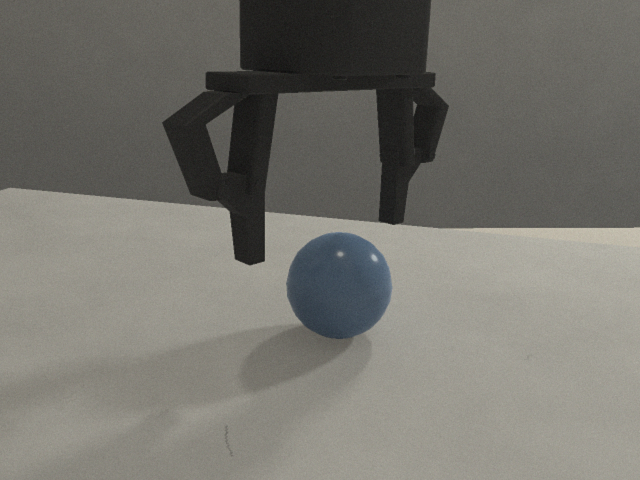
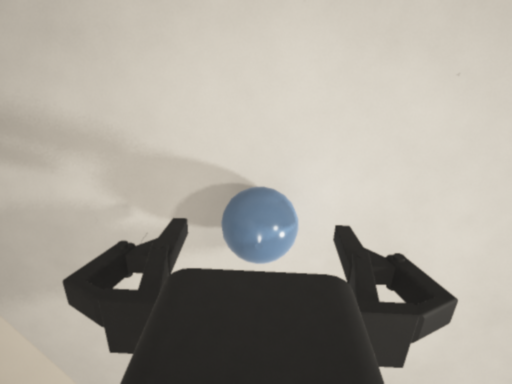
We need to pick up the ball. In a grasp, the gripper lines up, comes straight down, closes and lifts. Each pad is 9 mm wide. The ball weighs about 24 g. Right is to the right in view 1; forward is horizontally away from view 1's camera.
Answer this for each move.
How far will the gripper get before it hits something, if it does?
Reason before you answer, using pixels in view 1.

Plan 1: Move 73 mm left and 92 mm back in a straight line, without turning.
Path of the gripper's tip: (328, 238) to (52, 338)
Height above the table: 39 mm to 39 mm
After 27 mm, a finger hits the ball at (358, 237).
Answer: About 27 mm
